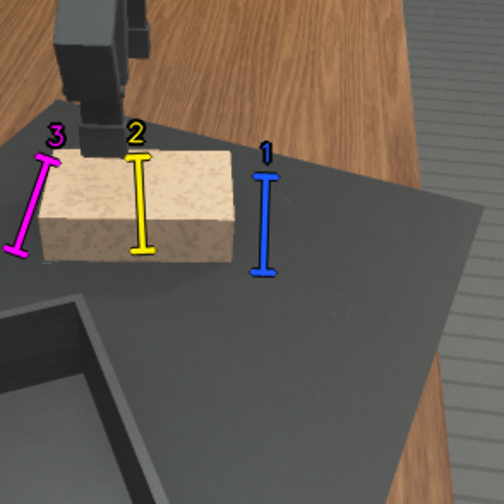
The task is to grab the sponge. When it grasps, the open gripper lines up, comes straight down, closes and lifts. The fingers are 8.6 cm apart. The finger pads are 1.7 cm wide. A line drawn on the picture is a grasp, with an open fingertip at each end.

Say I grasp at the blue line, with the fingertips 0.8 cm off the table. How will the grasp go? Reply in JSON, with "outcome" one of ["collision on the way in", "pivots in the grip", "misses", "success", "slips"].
{"outcome": "misses"}
